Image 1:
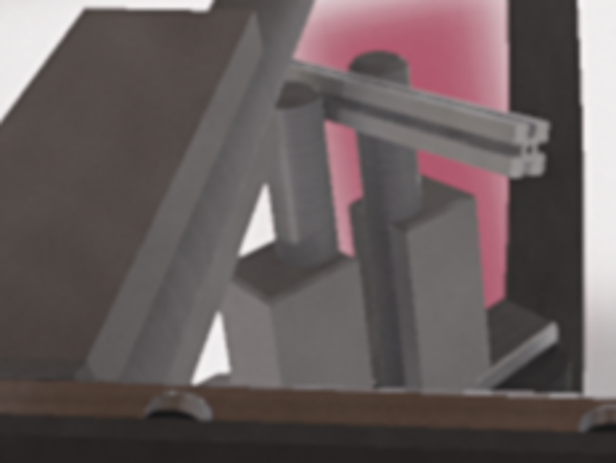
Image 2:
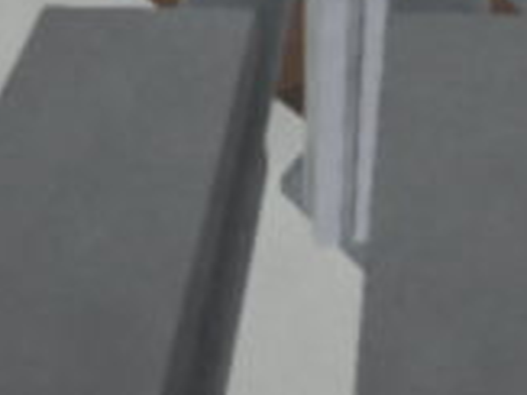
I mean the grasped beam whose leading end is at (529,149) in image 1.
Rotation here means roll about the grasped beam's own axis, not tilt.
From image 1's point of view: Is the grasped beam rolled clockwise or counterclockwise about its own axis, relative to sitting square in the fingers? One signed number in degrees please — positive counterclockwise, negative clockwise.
-18
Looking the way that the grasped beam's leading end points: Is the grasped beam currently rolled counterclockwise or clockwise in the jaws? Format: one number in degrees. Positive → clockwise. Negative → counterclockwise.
-18
